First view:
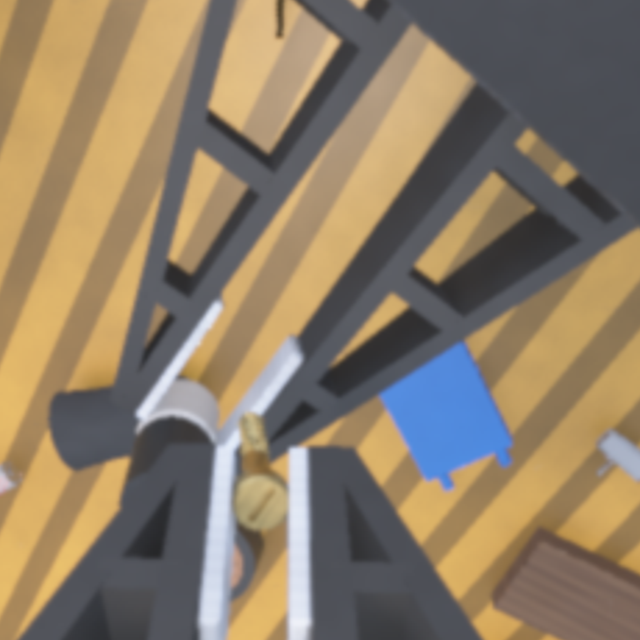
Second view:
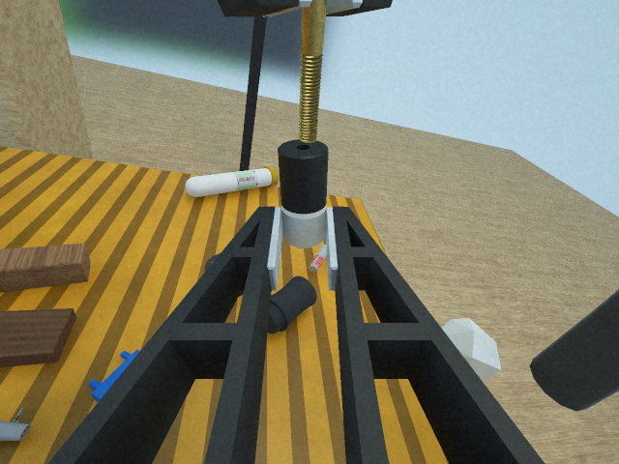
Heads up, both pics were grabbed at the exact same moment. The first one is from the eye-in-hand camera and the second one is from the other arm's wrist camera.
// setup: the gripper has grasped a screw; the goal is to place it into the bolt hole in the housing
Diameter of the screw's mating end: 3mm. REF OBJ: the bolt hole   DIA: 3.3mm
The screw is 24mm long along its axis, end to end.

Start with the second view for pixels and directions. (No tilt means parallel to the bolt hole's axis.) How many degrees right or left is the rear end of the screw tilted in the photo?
3° right.
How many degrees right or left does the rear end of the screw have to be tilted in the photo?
3° left.
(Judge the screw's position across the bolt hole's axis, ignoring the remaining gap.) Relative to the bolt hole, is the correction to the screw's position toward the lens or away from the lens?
Away from the lens
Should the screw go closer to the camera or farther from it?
Farther
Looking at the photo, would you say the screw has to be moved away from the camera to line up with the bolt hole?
Yes
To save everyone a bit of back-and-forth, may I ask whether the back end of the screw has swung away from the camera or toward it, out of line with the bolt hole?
Toward
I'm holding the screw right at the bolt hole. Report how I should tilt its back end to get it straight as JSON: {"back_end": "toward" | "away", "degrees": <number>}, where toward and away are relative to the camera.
{"back_end": "away", "degrees": 12}
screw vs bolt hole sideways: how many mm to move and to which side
0.9 mm, left
